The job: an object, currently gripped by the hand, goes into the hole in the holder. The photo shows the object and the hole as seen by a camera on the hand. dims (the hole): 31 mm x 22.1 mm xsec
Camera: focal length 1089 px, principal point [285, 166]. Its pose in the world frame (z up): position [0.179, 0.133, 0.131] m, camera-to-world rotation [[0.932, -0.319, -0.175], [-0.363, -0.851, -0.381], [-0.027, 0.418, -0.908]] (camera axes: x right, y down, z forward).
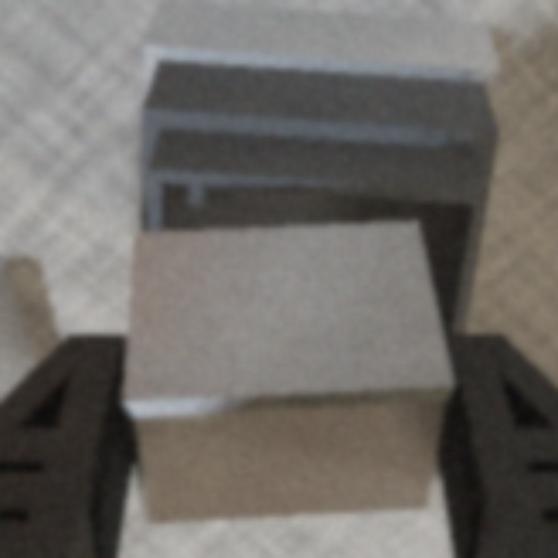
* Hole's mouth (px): [309, 285]
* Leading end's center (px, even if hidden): [276, 284]
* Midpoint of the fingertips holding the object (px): [285, 375]
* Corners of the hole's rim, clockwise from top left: [161, 182], [474, 203], [444, 378], [160, 359]
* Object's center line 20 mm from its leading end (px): [290, 462]
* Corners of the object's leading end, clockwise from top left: [143, 233], [406, 222], [394, 331], [156, 342]
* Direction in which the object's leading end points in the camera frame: [-0.06, -0.65, 0.76]
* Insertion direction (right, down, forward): [0.03, -0.48, 0.88]
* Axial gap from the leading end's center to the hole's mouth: 0.0065 m
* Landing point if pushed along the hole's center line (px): [278, 248]
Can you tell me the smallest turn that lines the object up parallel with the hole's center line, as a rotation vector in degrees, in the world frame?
[-13, -1, 0]
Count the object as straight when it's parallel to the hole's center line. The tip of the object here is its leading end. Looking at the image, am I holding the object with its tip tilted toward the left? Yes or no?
Yes
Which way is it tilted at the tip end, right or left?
left
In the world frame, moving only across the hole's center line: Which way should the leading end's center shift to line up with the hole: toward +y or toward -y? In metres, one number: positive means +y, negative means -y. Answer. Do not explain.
-0.0053
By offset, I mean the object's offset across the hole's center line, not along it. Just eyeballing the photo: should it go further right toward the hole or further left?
It should go further right.
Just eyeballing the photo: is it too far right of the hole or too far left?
It's too far left.
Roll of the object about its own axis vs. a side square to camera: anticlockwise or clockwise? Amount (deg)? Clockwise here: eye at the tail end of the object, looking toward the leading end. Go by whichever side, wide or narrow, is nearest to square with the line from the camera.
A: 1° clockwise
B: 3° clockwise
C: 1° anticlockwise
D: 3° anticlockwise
B
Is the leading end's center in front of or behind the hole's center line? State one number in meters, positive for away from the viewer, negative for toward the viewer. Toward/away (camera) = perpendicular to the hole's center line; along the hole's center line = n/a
-0.0044
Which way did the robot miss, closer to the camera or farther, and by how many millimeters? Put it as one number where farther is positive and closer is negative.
-4.4 mm
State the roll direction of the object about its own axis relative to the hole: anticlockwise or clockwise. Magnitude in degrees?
Anticlockwise, 3°
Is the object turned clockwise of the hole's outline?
No.
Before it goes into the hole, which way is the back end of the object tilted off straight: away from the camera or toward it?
The back end is tilted 12° away from the camera.
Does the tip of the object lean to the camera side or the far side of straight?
It leans to the camera side, by 12°.
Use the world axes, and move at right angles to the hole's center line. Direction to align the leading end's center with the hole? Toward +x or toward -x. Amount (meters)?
+x, 0.0014 m
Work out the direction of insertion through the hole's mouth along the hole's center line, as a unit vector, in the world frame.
[0.03, 0.07, -1.00]
